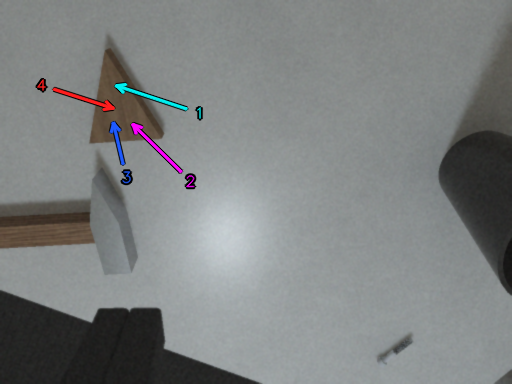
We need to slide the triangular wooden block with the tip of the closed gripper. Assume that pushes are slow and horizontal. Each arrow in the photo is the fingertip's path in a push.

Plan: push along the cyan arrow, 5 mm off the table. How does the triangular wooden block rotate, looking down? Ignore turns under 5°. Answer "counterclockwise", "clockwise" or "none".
counterclockwise
